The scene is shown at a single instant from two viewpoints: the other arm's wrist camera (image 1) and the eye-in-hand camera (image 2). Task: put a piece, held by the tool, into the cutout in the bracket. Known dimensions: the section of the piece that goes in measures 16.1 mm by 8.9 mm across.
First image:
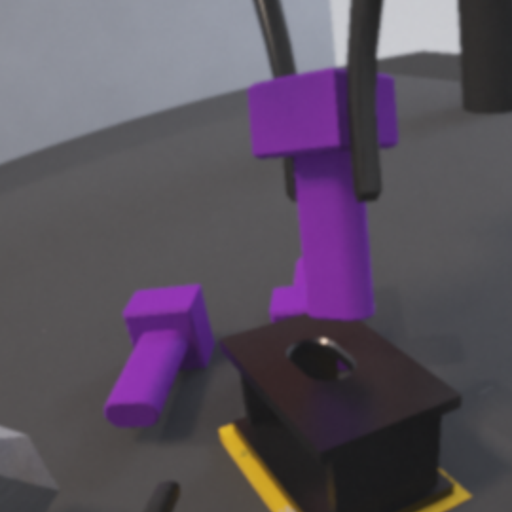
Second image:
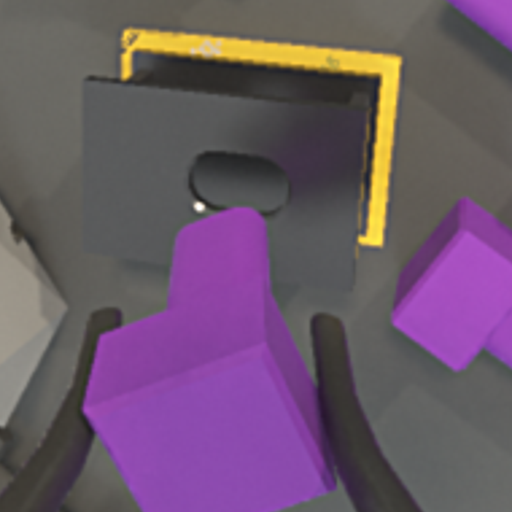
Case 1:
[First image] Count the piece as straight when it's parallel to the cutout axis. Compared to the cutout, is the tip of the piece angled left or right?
Right.
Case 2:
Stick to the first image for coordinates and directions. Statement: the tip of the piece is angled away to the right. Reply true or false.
true
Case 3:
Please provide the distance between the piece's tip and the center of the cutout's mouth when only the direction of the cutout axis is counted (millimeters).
9.4 mm
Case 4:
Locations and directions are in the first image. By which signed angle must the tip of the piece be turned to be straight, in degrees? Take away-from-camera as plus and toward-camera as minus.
+14°
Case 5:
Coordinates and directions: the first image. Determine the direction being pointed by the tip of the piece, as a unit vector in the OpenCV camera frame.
[0.07, 0.96, 0.27]
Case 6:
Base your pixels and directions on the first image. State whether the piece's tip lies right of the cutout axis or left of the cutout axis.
Right
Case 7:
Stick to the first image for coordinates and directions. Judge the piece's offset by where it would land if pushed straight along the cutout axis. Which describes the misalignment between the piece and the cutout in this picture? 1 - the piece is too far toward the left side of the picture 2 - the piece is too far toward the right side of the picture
2
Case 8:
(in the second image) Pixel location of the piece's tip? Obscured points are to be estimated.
(220, 236)
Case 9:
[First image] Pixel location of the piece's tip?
(341, 315)
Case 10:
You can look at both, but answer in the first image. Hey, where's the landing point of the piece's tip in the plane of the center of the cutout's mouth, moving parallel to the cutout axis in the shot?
(342, 351)
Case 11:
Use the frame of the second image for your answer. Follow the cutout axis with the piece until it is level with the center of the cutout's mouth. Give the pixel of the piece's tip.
(234, 215)
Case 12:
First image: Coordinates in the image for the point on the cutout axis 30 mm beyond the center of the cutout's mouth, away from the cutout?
(314, 233)
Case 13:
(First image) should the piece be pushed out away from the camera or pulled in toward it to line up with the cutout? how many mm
pulled in toward the camera, 2.5 mm
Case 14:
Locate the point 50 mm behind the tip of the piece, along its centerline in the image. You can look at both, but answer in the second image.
(213, 441)
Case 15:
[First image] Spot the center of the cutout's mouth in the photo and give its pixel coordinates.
(320, 358)
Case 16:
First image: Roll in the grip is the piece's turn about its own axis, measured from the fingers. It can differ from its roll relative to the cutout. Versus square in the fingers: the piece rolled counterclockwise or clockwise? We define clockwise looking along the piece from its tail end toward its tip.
Counterclockwise
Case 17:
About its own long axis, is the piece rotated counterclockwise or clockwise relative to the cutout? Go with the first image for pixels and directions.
Counterclockwise
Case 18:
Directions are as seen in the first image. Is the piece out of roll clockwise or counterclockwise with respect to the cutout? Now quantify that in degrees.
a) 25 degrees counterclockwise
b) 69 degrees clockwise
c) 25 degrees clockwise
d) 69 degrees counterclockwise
a
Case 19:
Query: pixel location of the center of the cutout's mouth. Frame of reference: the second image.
(236, 186)
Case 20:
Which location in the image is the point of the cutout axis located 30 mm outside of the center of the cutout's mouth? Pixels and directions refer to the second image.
(187, 257)
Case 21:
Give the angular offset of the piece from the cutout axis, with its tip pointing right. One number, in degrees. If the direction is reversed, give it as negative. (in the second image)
-14
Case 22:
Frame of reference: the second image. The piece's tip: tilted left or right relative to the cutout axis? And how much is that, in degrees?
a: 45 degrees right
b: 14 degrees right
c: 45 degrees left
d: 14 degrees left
d
